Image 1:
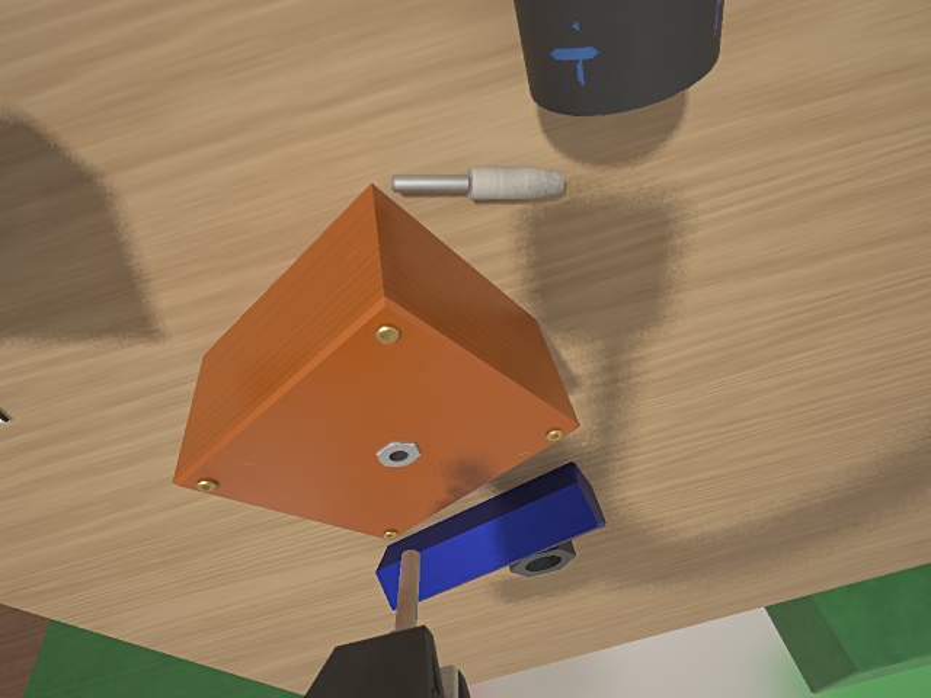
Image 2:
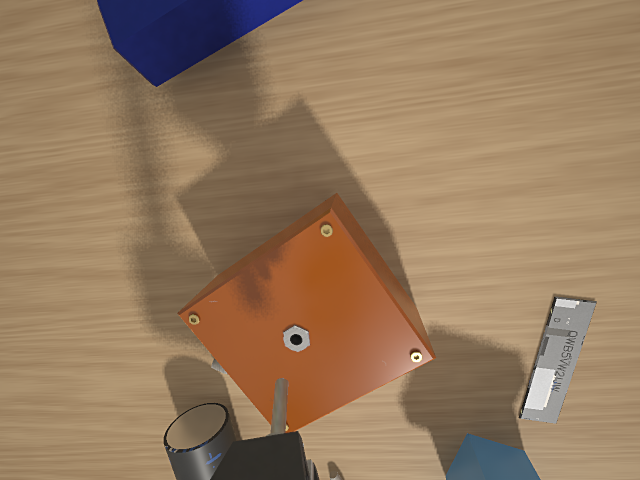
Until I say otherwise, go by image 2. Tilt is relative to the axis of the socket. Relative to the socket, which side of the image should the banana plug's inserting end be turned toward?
Right

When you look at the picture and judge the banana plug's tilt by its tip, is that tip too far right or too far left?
The tip is too far left.

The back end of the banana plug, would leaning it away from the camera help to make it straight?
No

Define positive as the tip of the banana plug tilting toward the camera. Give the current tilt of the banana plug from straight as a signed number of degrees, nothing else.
14
